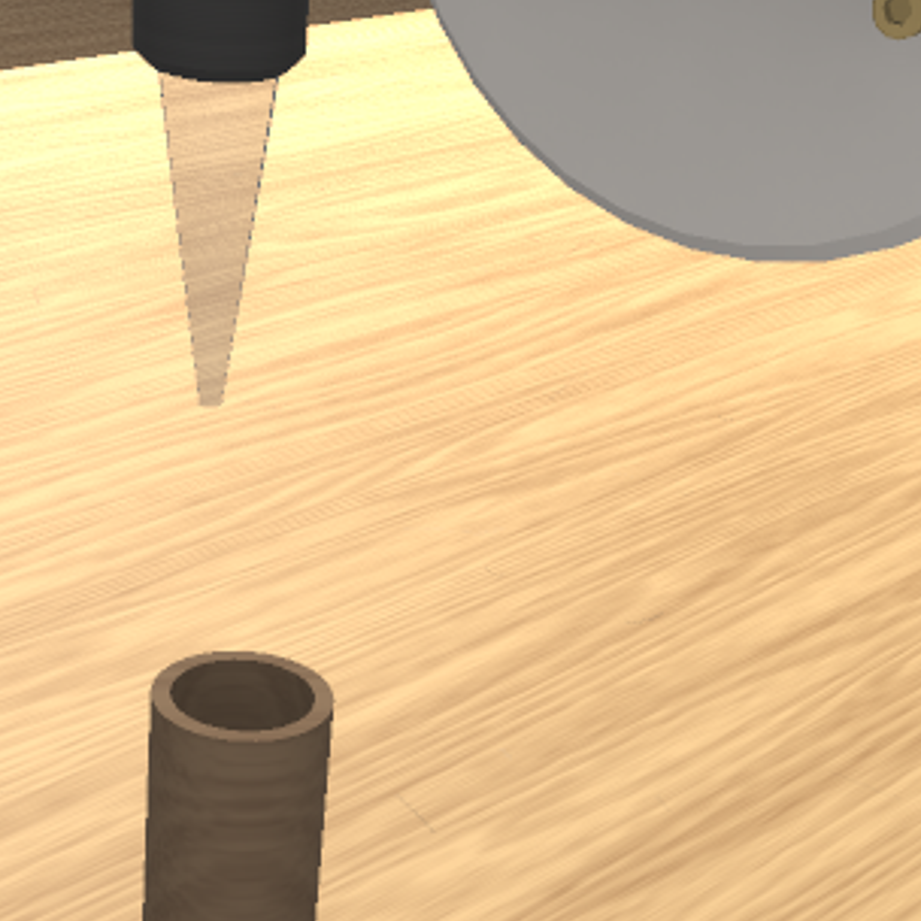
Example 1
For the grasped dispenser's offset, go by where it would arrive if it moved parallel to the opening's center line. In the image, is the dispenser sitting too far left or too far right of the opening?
Left
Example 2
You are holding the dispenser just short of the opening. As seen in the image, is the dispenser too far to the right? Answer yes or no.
No
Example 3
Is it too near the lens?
Yes
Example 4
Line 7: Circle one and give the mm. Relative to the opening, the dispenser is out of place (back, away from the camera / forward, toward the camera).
Forward, toward the camera, 4.3 mm
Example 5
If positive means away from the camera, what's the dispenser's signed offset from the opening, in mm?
-4.3 mm
